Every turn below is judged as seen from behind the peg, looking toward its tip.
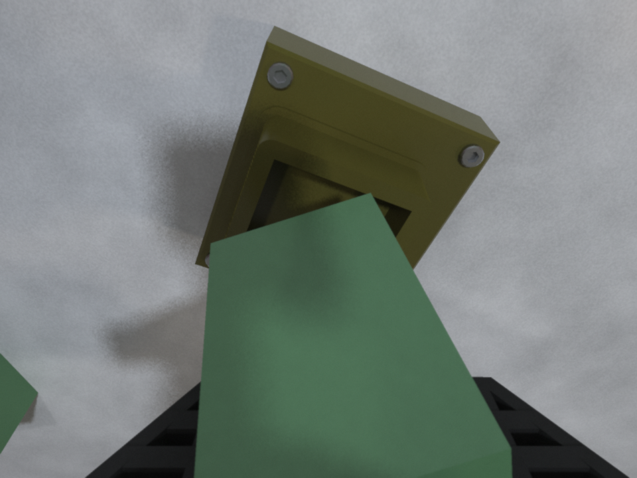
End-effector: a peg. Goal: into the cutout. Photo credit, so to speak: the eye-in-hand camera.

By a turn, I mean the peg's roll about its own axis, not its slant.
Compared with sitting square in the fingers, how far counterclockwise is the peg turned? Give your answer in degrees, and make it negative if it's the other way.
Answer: 15.0
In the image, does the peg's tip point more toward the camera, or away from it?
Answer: away
